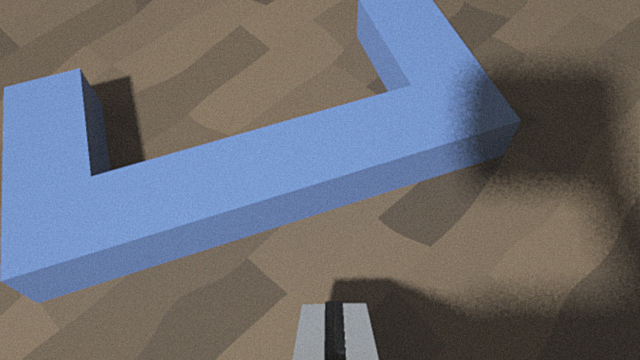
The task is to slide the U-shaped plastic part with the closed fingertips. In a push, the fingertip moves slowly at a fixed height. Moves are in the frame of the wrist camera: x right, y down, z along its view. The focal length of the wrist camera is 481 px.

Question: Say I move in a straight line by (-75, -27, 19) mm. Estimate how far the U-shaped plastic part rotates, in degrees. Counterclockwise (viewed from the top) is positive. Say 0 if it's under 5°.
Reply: -13
